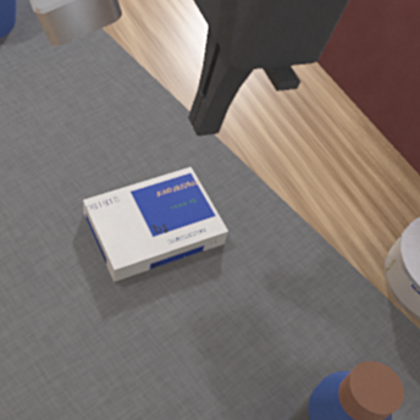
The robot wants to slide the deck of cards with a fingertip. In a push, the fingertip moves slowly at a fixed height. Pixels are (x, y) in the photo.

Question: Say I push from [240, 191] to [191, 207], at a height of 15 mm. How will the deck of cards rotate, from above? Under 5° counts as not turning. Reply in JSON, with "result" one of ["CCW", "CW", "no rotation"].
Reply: {"result": "no rotation"}
